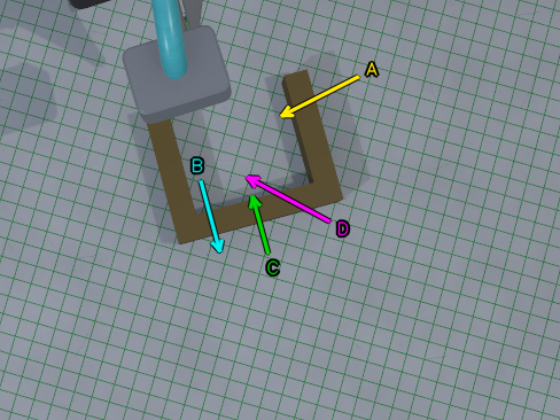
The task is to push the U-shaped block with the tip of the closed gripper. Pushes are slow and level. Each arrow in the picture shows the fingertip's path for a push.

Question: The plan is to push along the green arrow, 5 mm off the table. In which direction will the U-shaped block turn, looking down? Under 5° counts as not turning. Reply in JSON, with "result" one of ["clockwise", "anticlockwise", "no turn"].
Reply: {"result": "no turn"}

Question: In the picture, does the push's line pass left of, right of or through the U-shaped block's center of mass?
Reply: Through it

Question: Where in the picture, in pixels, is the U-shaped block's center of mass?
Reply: [247, 174]

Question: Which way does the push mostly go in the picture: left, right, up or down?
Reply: up

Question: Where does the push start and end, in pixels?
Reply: From [268, 252] to [252, 197]
